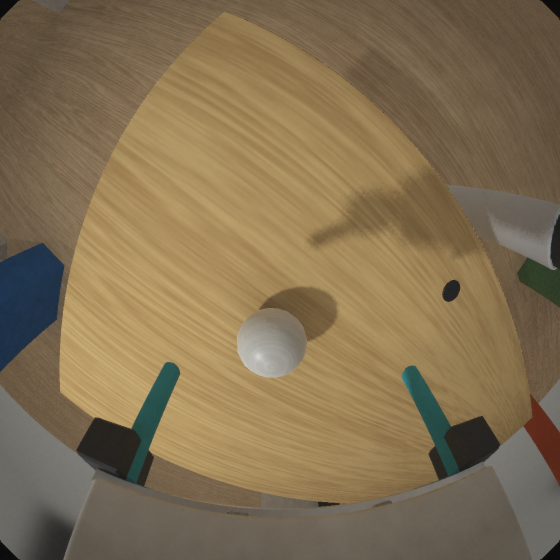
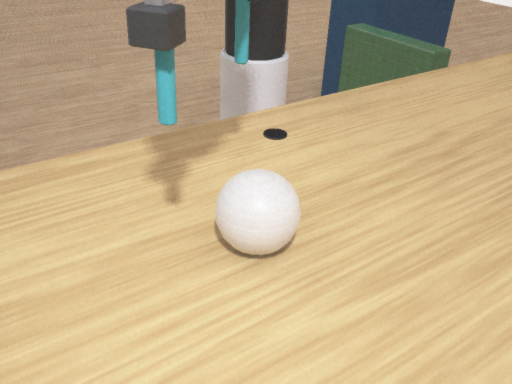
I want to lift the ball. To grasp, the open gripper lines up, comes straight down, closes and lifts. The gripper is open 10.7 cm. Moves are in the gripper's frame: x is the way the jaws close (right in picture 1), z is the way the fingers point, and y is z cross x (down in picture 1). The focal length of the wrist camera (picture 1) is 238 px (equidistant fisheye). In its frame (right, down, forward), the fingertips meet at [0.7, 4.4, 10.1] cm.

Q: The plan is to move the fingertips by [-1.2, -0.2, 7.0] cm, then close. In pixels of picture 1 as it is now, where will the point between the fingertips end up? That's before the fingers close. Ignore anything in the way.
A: [272, 300]

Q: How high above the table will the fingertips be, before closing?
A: 3.1 cm

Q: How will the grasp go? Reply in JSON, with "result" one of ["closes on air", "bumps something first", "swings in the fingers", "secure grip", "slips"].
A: {"result": "closes on air"}

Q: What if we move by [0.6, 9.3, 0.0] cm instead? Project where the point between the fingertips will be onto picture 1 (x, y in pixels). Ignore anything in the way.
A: [292, 460]

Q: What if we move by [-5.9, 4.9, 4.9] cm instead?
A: [207, 370]

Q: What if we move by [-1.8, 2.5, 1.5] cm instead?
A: [258, 386]

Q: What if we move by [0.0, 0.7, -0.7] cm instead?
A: [294, 398]
